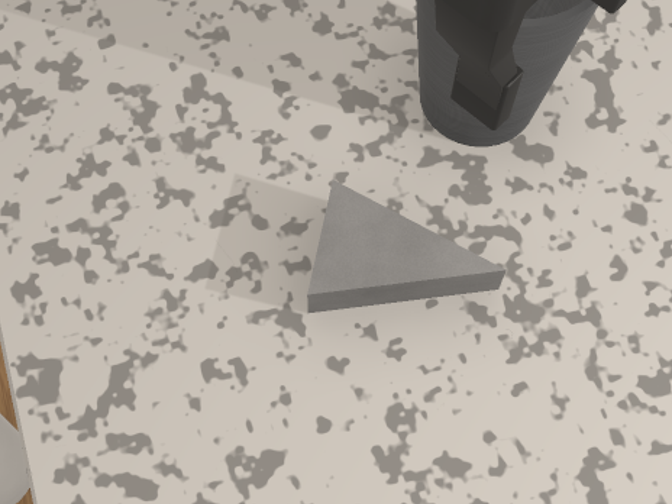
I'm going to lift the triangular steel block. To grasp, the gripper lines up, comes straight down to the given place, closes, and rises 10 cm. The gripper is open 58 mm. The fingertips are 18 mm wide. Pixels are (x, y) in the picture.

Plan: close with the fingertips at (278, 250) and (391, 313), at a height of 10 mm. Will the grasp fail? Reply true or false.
true
